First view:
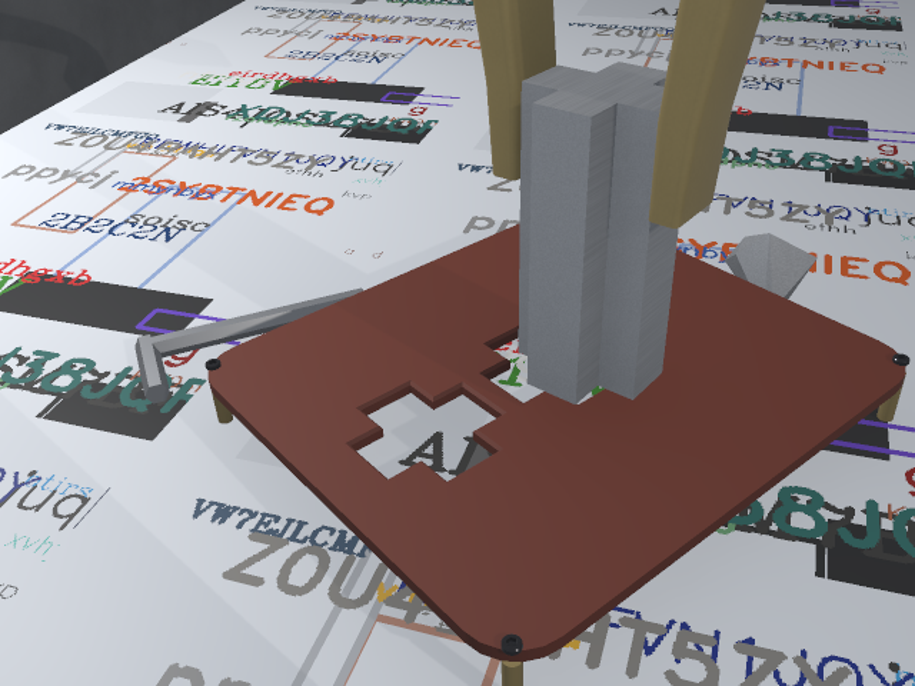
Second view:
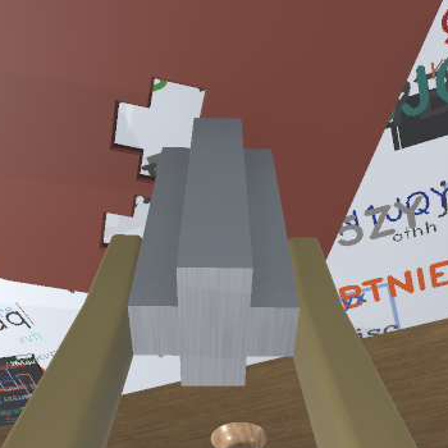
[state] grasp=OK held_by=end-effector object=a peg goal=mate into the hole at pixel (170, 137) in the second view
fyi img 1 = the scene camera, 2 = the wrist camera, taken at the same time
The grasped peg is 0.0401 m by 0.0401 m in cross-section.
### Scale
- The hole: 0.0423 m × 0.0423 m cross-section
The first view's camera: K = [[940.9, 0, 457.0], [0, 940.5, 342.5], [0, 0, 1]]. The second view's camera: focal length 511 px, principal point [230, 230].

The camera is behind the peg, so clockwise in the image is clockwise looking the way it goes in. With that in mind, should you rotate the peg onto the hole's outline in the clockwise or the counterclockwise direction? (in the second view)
Rotate it in the clockwise direction.

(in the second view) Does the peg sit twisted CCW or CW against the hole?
It sits twisted 11.6° CCW.

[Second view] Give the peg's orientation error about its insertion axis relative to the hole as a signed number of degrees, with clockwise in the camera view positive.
-11.6°

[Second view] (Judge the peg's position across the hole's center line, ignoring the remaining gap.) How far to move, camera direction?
5 mm toward the camera.

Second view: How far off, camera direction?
5 mm too far from the camera.

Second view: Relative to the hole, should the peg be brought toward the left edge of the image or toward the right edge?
It should be brought toward the left edge.
